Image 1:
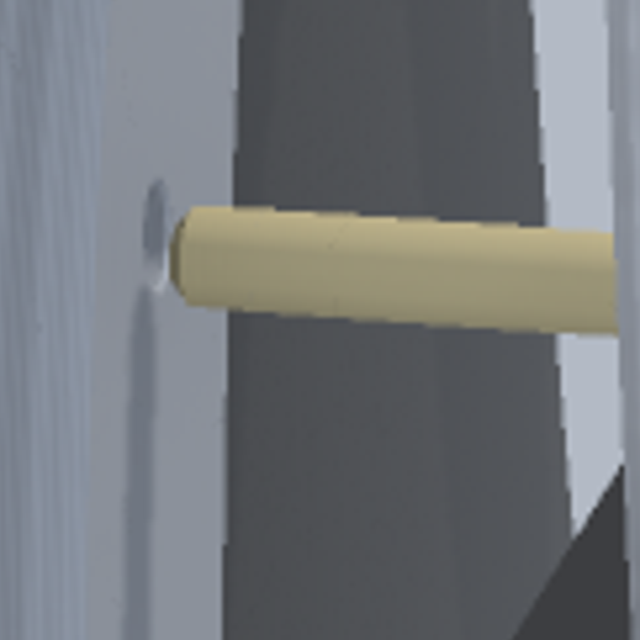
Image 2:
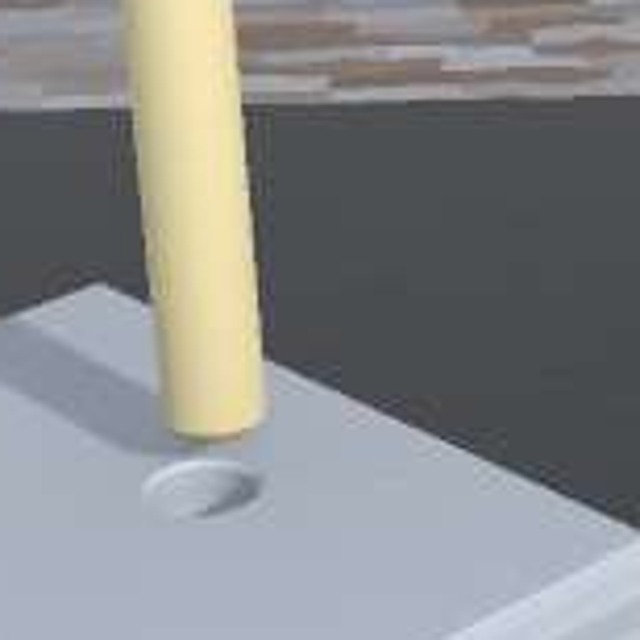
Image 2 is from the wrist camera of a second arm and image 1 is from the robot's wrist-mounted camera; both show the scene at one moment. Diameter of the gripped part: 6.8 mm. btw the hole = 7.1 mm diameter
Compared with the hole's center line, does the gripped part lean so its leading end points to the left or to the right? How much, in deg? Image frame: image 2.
0.3° right

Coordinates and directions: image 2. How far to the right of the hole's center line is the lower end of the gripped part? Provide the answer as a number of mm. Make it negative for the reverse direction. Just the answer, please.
1.2

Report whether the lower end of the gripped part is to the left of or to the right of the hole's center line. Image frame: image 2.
right

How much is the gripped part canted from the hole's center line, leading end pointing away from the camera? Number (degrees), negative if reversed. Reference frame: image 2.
-5.7

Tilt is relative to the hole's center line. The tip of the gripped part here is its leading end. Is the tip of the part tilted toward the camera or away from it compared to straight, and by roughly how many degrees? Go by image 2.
Toward the camera, 5.7°

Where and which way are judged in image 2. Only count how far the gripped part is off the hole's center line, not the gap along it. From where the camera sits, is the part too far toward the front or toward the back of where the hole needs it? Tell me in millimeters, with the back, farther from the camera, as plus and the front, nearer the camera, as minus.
+3.1 mm
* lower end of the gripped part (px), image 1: (179, 255)
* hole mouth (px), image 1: (158, 235)
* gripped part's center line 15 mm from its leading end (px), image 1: (393, 269)
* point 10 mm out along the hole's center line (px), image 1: (299, 234)
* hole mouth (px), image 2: (203, 486)
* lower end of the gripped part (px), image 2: (216, 432)
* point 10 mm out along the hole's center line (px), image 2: (190, 346)
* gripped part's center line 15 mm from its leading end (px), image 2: (196, 212)
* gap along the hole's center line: 2.3 mm
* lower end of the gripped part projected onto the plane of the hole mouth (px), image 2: (219, 463)
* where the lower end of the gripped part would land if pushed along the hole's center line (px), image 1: (147, 255)

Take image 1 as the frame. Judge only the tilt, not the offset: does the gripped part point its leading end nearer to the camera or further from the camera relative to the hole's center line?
further
